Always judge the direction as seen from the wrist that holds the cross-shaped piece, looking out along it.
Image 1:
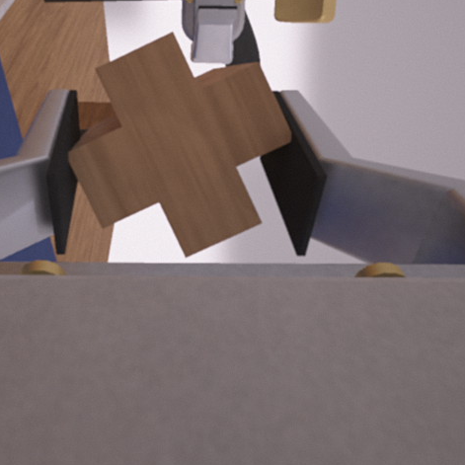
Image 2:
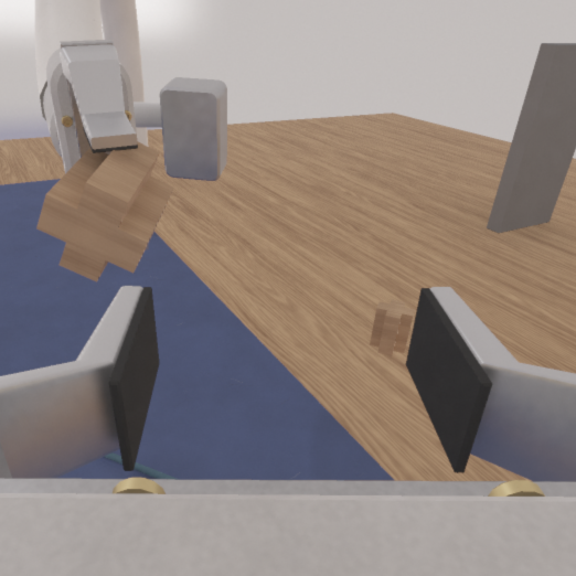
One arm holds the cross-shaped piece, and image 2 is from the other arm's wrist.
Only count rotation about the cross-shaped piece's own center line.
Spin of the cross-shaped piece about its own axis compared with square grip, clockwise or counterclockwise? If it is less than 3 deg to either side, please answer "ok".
Counterclockwise

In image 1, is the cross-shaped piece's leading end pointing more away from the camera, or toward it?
Away
